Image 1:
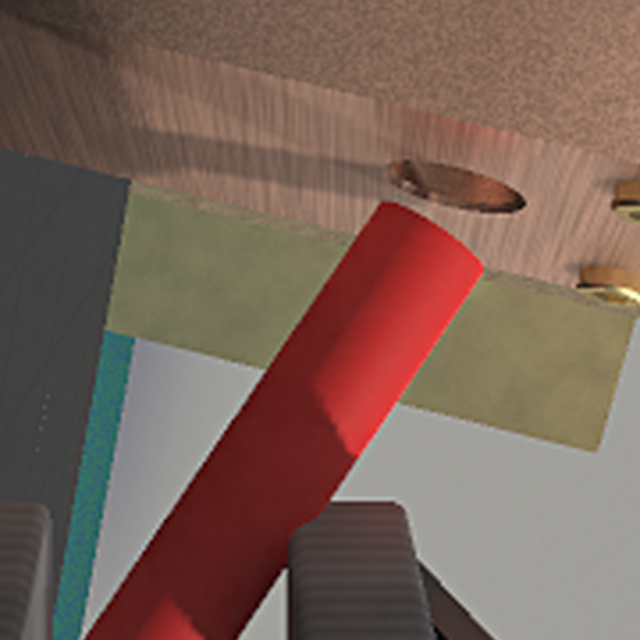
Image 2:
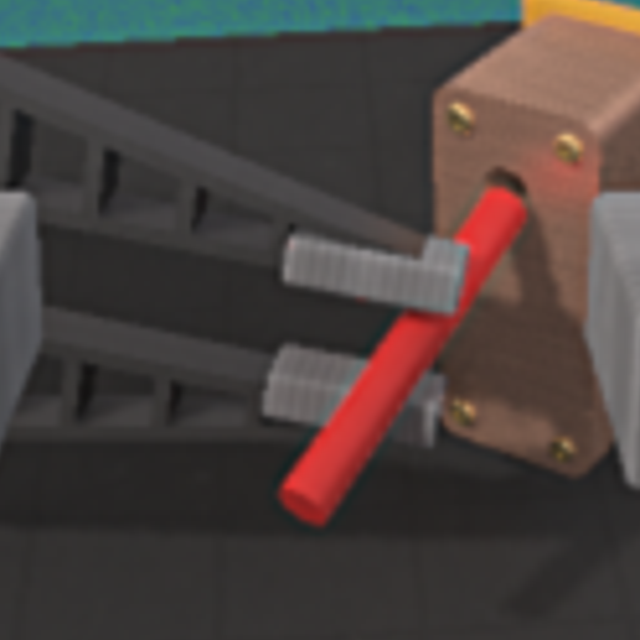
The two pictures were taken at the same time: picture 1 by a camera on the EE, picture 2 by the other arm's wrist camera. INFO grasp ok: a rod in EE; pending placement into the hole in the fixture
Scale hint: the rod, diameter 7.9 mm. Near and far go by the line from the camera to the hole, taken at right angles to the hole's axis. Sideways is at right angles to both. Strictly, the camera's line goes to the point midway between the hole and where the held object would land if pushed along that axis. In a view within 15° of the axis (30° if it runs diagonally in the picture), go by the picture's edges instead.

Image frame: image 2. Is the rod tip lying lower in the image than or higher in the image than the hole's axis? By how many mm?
lower, 1.8 mm
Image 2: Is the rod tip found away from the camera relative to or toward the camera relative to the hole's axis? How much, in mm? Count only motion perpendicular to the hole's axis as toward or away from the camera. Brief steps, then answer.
Image 2: tip at [505, 206], hole at [505, 193]
Image 1: tip at [431, 237], hole at [453, 187]
Let g be the gap along the axis, d the offset away from image 2's camera, and s the offset downward in image 2
s ≈ 1.8 mm
In image 2 it looks 1.4 mm out along the axis: 0.67 g + 0.75 d = 1.4
In image 1 it looks 3.4 mm out along the axis: 0.96 g - 0.18 d + 0.21 s = 3.4
Solving: g = 3.0 mm, d = -0.8 mm
So: toward, 0.8 mm
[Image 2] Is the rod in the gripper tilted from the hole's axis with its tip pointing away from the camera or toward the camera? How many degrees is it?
toward, 14°
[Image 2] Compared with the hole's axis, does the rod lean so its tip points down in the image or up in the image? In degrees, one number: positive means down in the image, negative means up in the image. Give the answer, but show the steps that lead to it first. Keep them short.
Tip at [505, 206]
50 mm back along its center line: [350, 437]
If it were straight, that would be at [328, 353]
The difference has a component of 79.8 px down in the image
At about 6.73 px/mm, that's 79.8 / 6.73 = 11.9 mm
Its tail end leans asin(11.9 / 50) = 14° that way, so its tip points up in the image
So: -14
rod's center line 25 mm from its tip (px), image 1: [211, 564]
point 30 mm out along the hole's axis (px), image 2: [405, 275]
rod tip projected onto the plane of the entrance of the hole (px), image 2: [515, 199]
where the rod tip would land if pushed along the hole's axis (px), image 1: [442, 193]
